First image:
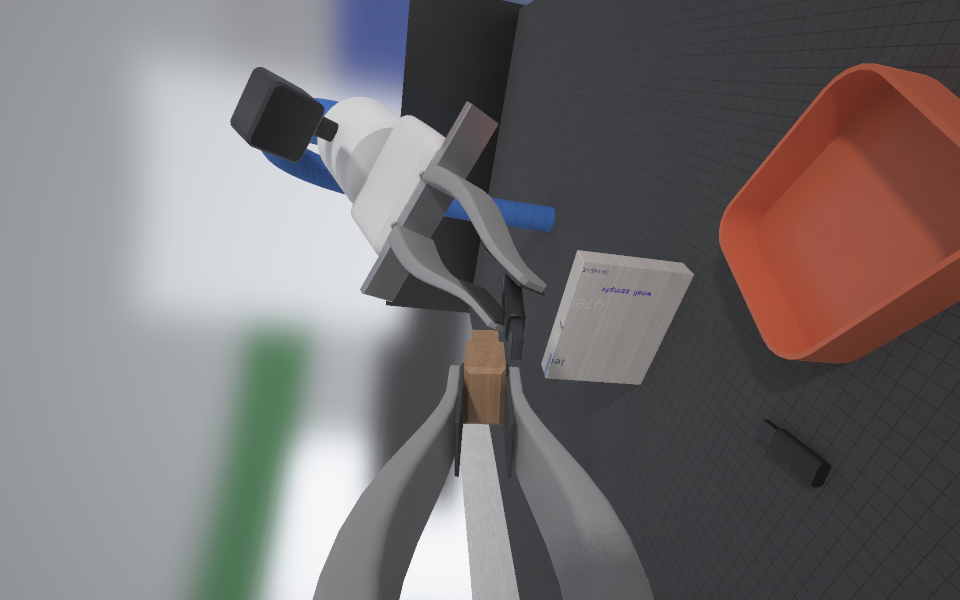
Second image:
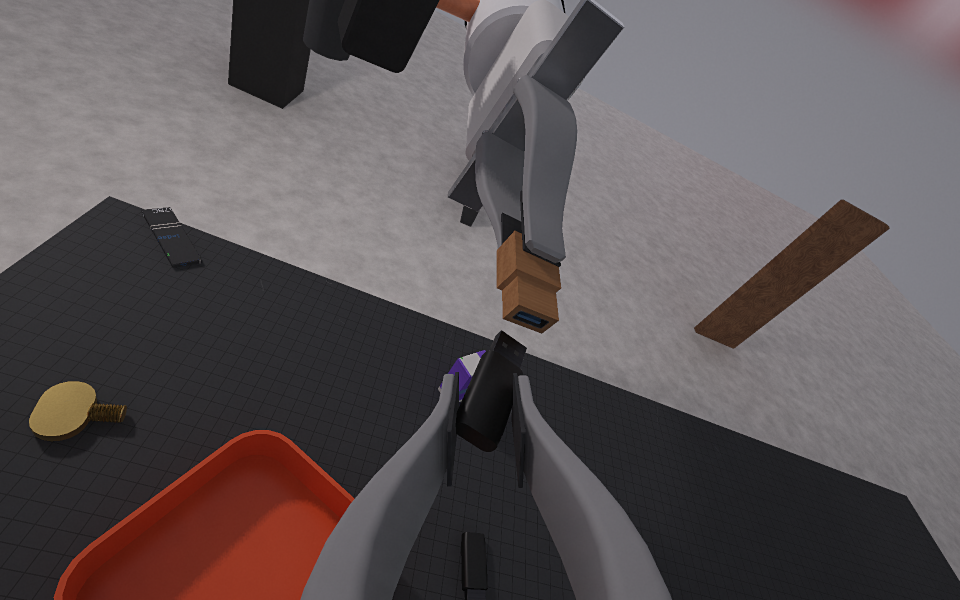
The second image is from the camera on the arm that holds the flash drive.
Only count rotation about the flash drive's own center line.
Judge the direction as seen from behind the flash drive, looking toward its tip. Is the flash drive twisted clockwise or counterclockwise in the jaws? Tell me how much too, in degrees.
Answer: Clockwise, 31°
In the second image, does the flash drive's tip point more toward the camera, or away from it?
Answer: Away
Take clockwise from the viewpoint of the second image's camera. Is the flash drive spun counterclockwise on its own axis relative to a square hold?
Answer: No
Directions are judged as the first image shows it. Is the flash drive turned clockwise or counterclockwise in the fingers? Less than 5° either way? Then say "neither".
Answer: Counterclockwise
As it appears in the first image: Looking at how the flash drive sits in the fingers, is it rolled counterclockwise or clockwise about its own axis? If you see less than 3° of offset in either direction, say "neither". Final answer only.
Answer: Counterclockwise
